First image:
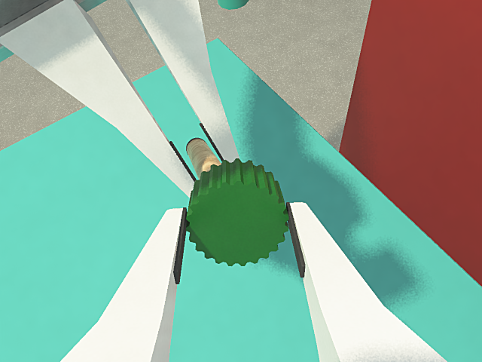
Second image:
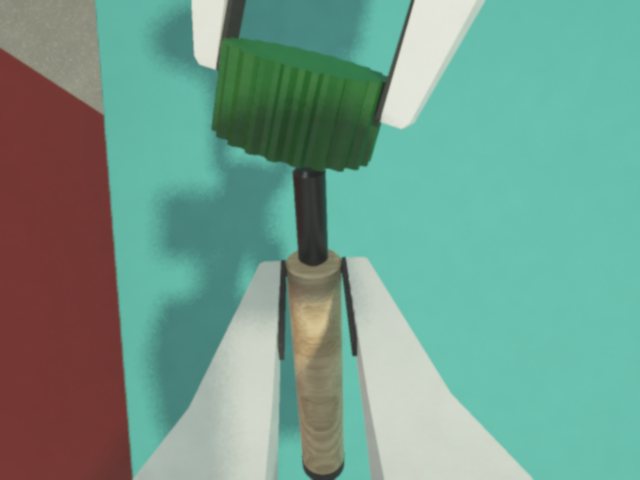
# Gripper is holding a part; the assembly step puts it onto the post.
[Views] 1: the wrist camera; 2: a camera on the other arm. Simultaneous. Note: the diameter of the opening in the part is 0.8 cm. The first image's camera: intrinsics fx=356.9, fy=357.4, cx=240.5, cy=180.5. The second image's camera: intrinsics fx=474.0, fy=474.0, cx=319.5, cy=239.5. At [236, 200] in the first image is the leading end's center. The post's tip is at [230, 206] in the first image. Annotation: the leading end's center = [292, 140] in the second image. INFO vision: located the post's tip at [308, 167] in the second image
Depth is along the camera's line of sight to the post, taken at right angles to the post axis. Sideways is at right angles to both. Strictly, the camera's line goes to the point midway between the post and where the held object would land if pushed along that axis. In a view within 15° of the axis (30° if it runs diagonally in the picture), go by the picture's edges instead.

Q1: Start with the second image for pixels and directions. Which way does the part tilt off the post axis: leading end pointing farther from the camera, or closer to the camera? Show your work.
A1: If it were straight, the part would be seen about 71° from end-on
It's seen about 74° from end-on
Its rear end leans 74 - 71 = 3° farther from the camera, so its leading end points closer to the camera
So: Closer
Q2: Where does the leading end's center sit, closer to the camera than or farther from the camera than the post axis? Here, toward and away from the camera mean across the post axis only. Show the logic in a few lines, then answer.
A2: The second image: leading end at [292, 140], post at [308, 167]
The first image: leading end at [236, 200], post at [230, 206]
Let g be the gap along the axis, d the offset away from the second image's camera, and s the offset to the right in the second image
s ≈ -3.1 mm
In the second image it looks 5.6 mm out along the axis: 0.92 g + 0.38 d + 0.01 s = 5.6
In the first image it looks -0.8 mm out along the axis: 0.41 g + 0.91 d + 0.04 s = -0.8
Solving: g = 7.9 mm, d = -4.3 mm
So: Closer
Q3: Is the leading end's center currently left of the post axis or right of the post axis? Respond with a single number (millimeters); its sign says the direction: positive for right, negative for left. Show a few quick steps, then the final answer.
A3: Leading end at [292, 140], post at [308, 167]
Gap along the axis ≈ 7.9 mm
Pushed straight on, it lands at [295, 175]
Its miss has a component of 14.2 px left
Scale that way ≈ 4.51 px/mm
Offset = 14.2 / 4.51 = 3.1 mm
So: -3.1
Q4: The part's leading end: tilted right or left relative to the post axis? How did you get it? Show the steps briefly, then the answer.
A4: Leading end at [292, 140]
10 mm back along its center line: [302, 92]
If it were straight, that would be at [289, 92]
The difference has a component of 13.0 px right
At about 5.03 px/mm, that's 13.0 / 5.03 = 2.6 mm
Its rear end leans asin(2.6 / 10) = 15° that way, so its leading end points left
So: Left
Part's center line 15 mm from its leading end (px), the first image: [237, 224]
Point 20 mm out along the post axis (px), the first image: [242, 227]
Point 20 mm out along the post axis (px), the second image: [304, 75]
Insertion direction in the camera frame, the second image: [0.03, 0.85, 0.52]
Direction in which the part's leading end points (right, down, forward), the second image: [-0.22, 0.87, 0.44]
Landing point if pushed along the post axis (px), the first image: [231, 193]
